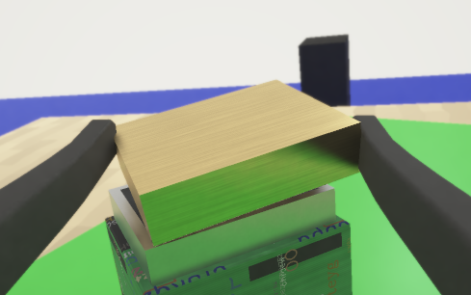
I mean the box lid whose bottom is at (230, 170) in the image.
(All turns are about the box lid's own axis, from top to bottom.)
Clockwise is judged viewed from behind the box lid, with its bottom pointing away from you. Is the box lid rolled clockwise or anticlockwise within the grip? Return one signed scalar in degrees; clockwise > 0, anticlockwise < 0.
-24.3
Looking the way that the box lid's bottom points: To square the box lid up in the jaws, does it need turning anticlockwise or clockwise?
clockwise
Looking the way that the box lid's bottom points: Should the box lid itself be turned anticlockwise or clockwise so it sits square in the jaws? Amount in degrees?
24.3 degrees clockwise
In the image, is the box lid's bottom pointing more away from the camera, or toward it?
away
